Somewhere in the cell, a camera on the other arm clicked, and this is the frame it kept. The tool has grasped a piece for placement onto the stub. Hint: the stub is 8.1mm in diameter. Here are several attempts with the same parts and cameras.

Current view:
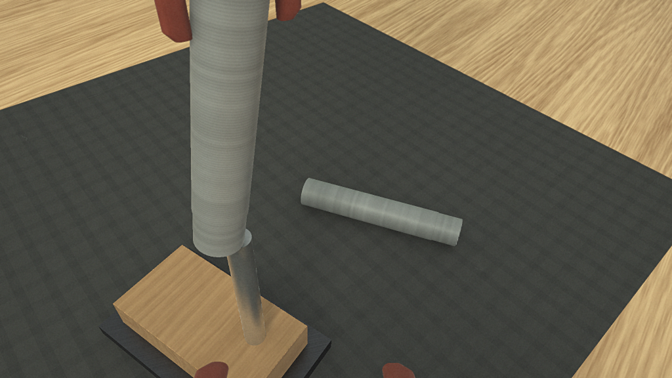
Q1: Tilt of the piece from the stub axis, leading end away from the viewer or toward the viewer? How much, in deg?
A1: Toward, 1.1°

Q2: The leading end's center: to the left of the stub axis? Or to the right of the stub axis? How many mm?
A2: Left, 5.1 mm

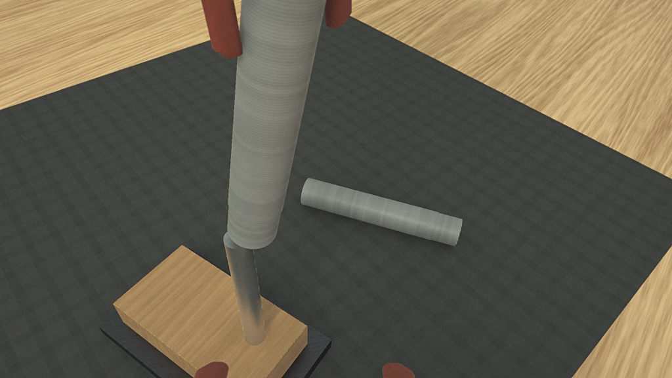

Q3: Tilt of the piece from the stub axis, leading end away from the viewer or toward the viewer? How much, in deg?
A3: Away, 5.6°

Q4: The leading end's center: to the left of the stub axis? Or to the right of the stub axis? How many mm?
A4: Right, 4.6 mm

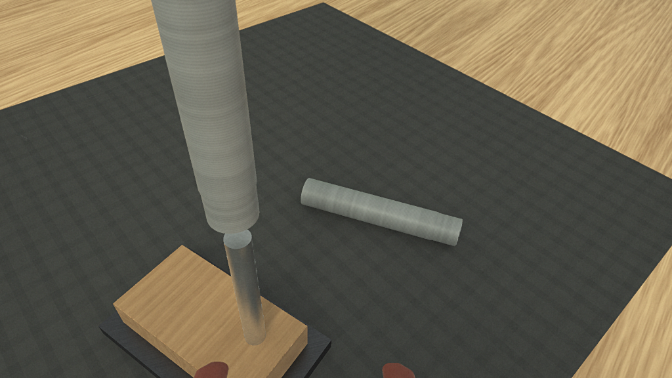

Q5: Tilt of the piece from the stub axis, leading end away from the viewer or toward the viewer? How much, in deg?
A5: 0.0°

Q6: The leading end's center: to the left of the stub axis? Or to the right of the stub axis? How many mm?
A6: 0.0 mm

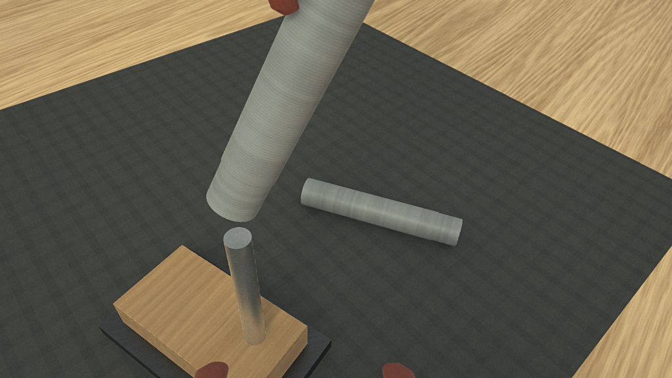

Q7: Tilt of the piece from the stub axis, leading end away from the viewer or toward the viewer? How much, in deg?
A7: Toward, 2.7°

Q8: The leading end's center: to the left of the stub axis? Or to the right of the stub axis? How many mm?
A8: Right, 0.2 mm

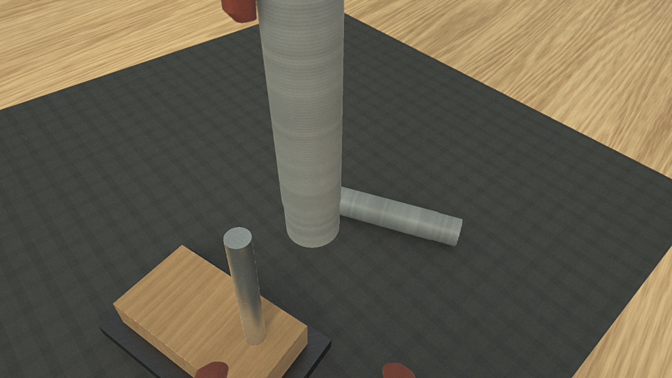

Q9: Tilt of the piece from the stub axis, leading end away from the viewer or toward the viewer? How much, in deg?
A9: Away, 2.4°

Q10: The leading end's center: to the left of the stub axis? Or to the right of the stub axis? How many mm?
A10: Right, 21.0 mm

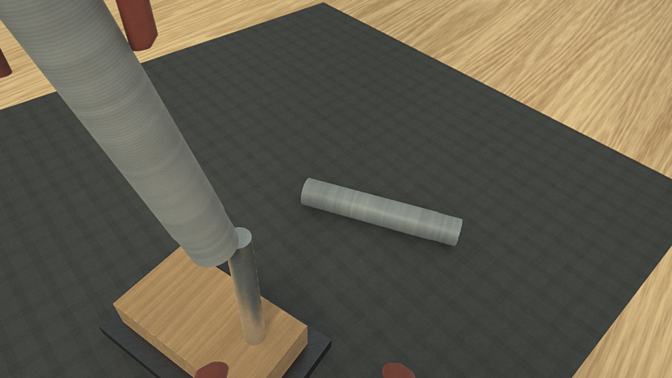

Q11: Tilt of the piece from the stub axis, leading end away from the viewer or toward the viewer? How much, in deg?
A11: Away, 1.6°

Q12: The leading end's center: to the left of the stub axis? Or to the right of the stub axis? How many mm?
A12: Left, 6.6 mm

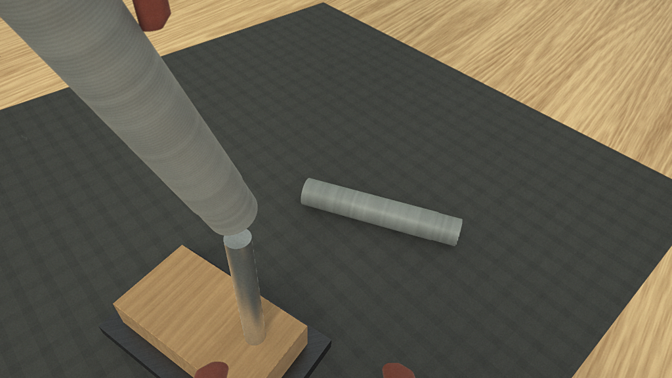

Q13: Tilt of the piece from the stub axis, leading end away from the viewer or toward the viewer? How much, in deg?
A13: Away, 12.2°

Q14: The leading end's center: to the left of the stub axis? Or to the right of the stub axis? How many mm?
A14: 0.0 mm
